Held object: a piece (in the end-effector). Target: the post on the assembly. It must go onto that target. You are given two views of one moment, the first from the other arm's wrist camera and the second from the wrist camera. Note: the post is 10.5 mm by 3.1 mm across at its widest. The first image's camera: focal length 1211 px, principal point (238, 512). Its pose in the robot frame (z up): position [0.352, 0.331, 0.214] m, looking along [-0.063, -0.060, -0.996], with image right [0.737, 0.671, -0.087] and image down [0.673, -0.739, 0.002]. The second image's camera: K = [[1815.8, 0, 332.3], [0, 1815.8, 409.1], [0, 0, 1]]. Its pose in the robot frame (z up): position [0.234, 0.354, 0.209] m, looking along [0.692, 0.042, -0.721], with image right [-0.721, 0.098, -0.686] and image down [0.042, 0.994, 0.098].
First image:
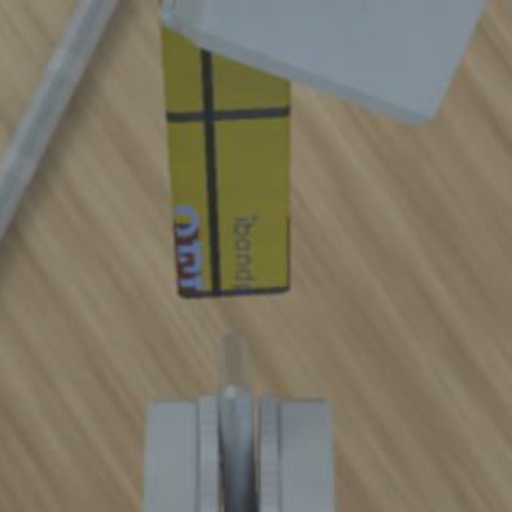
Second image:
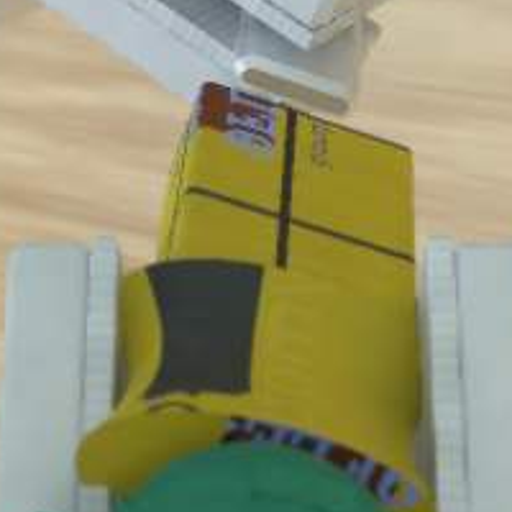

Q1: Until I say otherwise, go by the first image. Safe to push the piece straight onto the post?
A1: Yes. It's lined up and straight, so guide it straight on.

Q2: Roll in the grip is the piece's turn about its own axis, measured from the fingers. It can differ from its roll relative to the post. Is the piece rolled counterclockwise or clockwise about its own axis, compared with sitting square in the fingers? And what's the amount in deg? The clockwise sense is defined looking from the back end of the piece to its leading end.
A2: 19 deg clockwise
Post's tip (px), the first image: (233, 359)
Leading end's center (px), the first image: (229, 250)
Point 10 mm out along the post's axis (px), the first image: (229, 260)
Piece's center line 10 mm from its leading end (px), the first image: (225, 136)
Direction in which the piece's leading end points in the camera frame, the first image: [0.03, 0.77, 0.64]
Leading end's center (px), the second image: (290, 162)
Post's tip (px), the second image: (295, 91)
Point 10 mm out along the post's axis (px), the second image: (290, 156)
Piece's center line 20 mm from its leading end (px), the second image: (279, 320)
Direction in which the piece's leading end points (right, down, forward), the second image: [0.02, -0.63, 0.78]
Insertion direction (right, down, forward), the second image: [0.02, -0.62, 0.78]
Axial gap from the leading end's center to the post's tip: 1.1 cm
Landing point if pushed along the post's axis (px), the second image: (296, 91)
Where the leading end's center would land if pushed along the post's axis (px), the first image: (233, 358)

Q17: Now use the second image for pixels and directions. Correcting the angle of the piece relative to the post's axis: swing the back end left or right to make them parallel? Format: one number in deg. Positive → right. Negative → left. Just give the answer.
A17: 0
